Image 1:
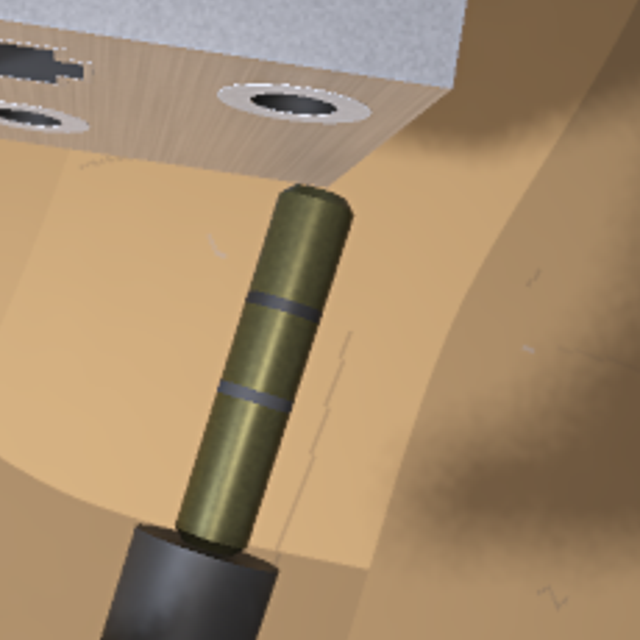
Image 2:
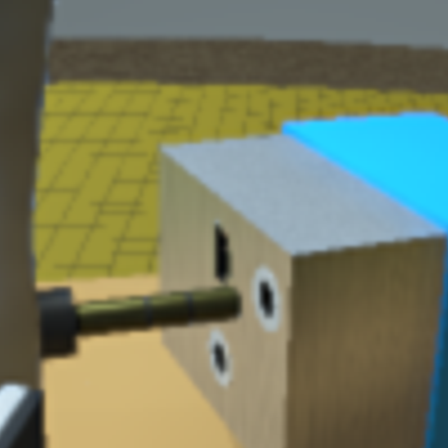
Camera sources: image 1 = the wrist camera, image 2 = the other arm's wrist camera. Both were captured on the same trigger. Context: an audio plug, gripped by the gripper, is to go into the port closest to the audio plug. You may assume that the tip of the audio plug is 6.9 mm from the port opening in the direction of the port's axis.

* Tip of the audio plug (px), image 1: (320, 193)
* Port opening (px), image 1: (293, 104)
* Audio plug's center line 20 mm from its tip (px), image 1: (244, 432)
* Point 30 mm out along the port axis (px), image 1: (237, 471)
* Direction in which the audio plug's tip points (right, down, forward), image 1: [0.29, -0.95, -0.13]
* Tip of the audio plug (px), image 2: (239, 302)
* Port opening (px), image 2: (266, 299)
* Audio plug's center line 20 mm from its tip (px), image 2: (129, 314)
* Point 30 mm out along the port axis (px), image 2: (112, 325)
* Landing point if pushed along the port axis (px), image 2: (273, 297)
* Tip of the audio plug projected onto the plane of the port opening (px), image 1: (333, 105)
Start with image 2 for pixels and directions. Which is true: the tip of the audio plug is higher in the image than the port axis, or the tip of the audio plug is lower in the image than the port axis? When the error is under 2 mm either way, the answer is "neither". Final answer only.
neither
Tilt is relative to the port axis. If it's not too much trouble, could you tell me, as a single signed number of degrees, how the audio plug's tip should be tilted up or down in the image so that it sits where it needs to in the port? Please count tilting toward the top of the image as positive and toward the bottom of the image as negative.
+3°
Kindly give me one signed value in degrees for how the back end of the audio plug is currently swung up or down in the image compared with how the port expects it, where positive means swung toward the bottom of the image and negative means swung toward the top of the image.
-3°
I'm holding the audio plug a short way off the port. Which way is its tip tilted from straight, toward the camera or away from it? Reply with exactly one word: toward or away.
toward
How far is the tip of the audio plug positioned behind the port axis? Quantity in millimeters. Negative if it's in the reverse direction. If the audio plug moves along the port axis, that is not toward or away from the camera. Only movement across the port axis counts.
-3.4
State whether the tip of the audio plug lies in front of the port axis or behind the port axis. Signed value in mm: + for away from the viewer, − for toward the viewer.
-3.4
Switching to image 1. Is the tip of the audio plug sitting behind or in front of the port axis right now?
In front
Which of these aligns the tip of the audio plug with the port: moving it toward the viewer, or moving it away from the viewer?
Away
